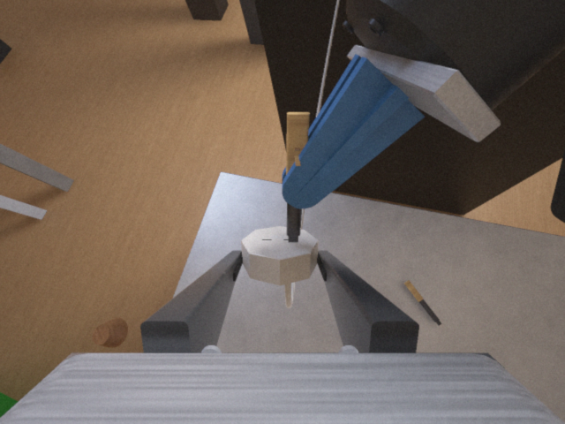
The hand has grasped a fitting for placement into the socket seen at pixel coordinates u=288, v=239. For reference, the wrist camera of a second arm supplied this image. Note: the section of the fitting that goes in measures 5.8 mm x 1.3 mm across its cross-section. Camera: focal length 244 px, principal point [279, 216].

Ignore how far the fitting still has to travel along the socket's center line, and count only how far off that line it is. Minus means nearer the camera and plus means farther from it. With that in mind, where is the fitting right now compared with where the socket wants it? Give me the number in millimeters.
-7 mm

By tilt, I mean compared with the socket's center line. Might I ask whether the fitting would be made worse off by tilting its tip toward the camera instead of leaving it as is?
No

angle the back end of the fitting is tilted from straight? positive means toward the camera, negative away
+19°

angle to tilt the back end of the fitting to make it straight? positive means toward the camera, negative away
-19°

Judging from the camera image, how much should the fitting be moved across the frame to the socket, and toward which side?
3 mm toward the left

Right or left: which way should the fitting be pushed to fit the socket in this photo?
It should be pushed to the left.

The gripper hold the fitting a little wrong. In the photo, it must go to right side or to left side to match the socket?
Left side
